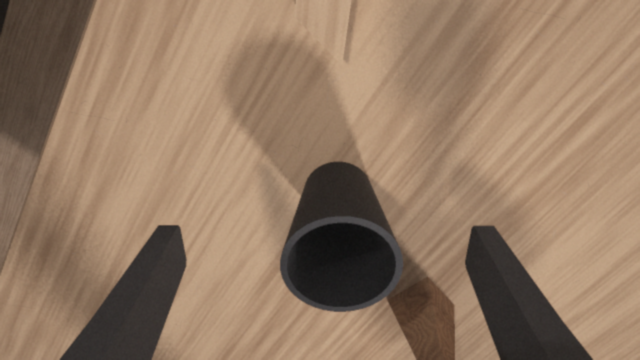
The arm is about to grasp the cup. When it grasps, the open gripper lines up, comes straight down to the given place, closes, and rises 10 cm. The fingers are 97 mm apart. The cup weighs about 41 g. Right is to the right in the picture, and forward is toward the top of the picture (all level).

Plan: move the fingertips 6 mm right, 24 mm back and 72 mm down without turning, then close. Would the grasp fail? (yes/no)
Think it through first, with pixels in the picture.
Open fingertips: (241, 193) and (432, 193)
Their height above the table: 52 mm
Way in: clear.
The fingers overlap it by 22 mm from their tips.
They meet a corner or a slope.
That's too steep for friction to hold.
Answer: yes
